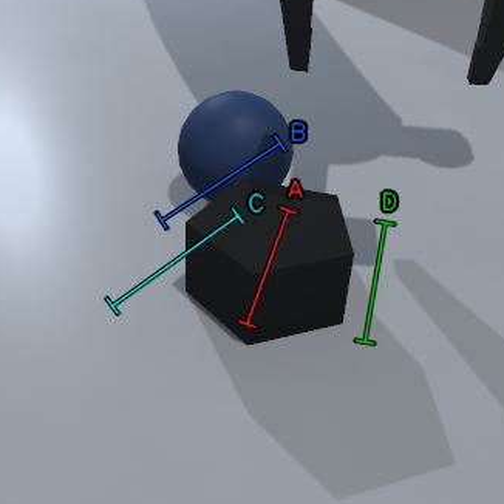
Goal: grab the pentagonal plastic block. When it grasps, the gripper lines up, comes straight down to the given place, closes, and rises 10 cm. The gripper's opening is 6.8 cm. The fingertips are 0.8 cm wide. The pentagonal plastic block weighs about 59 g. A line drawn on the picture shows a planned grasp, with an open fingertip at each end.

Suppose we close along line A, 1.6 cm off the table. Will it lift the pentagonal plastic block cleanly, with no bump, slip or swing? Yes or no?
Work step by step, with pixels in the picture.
Open fingertips: (247, 324) and (288, 210)
Way in: clear.
The fingers overlap it by 1.4 cm from their tips.
Width at the pads: 5.4 cm
Once gripped, the pads press on it head-on.
Weight: about 59 g
Center of mass: (271, 257), 0.4 cm horizontally from the middle of where it's gripped
The pads can hold that.
Answer: Yes
